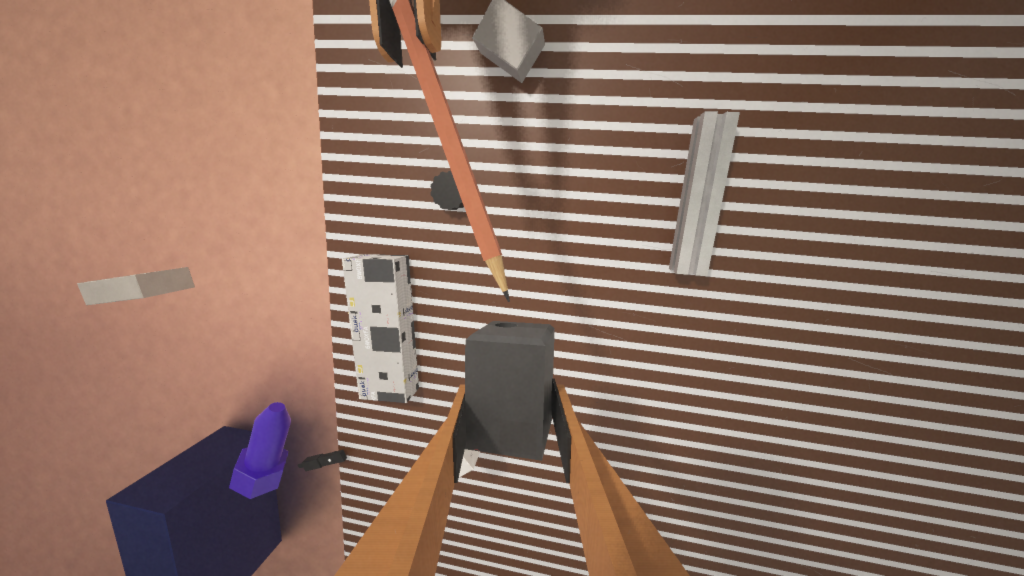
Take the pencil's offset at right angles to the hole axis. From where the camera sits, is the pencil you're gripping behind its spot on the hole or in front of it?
Behind
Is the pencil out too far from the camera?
Yes
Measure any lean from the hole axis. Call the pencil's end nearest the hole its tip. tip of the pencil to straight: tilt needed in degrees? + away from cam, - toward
+5°
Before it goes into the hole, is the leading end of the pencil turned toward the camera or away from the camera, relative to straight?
toward
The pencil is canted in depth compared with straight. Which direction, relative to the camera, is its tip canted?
Toward the camera
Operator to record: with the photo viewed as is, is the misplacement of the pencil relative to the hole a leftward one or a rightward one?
Rightward
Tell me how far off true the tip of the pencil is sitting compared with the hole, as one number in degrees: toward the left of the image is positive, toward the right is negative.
-21°
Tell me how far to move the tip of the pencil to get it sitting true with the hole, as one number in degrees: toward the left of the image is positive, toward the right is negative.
21°
